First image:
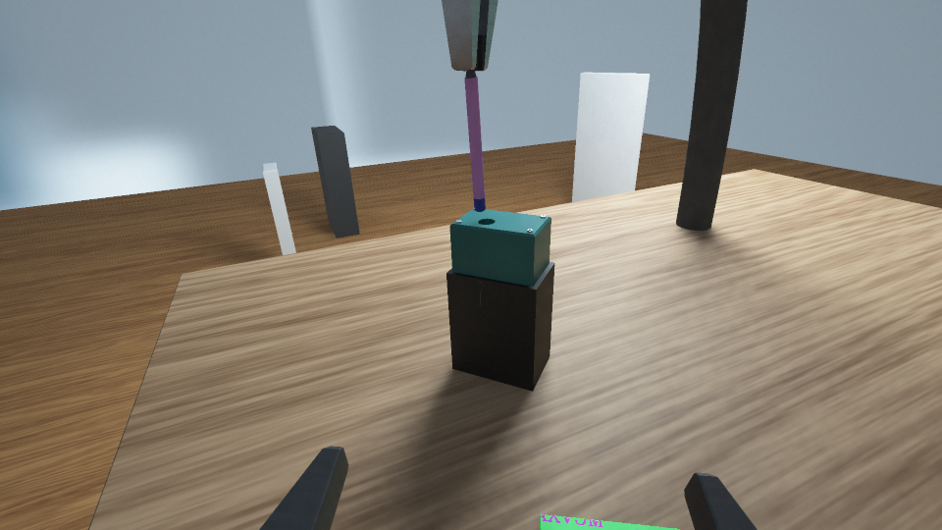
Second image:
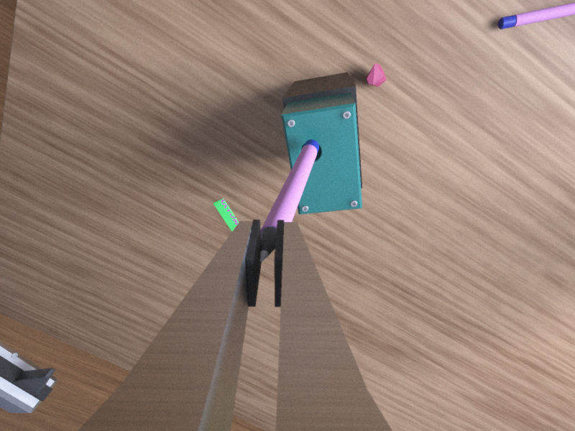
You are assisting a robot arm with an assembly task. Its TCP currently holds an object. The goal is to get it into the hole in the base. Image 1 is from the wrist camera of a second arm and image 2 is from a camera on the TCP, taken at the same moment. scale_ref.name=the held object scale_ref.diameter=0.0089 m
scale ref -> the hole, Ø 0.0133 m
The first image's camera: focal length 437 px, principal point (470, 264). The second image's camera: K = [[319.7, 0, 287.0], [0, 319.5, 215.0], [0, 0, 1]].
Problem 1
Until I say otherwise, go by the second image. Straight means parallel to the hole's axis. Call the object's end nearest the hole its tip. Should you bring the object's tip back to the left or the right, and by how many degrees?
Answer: The left, 5°

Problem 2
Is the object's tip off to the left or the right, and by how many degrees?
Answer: The right, 5°

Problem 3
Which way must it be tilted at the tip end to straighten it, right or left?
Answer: left

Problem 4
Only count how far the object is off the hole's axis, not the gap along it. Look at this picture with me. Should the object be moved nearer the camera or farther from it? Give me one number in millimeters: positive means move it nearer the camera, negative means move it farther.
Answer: -6 mm

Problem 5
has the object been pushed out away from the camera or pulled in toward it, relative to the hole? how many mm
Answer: pulled in toward the camera, 6 mm

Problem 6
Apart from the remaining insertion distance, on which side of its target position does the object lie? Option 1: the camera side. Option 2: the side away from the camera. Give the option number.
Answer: 1

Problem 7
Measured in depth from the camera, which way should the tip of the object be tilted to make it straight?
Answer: Away from the camera

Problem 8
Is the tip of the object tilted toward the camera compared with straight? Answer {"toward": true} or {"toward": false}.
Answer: {"toward": true}
